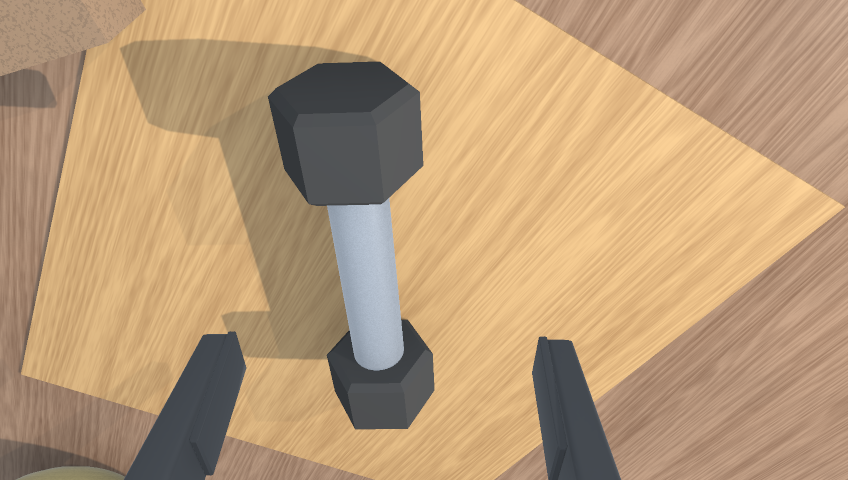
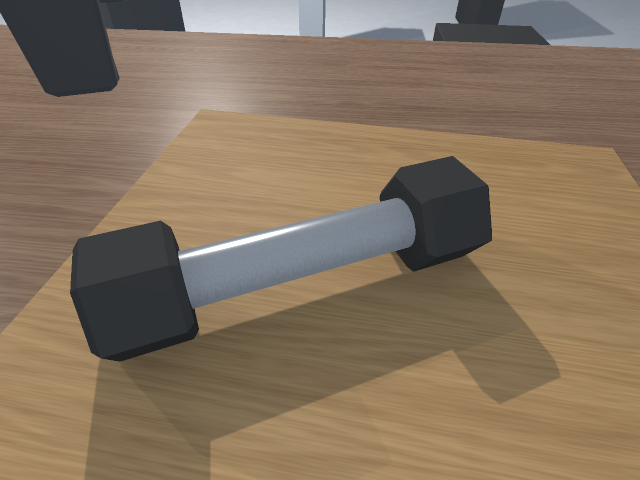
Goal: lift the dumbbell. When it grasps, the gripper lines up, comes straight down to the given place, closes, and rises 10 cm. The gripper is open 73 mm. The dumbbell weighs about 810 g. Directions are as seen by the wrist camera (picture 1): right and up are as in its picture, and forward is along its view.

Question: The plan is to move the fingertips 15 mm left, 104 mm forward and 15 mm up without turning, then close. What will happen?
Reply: It's held firmly, and lifts cleanly.

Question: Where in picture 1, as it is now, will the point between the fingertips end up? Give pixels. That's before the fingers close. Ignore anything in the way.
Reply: (367, 269)

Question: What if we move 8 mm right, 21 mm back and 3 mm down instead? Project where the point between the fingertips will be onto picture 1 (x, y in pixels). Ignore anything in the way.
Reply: (421, 383)

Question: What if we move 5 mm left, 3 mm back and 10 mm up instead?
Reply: (365, 313)

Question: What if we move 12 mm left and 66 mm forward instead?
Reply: (366, 317)

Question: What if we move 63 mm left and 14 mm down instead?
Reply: (136, 406)
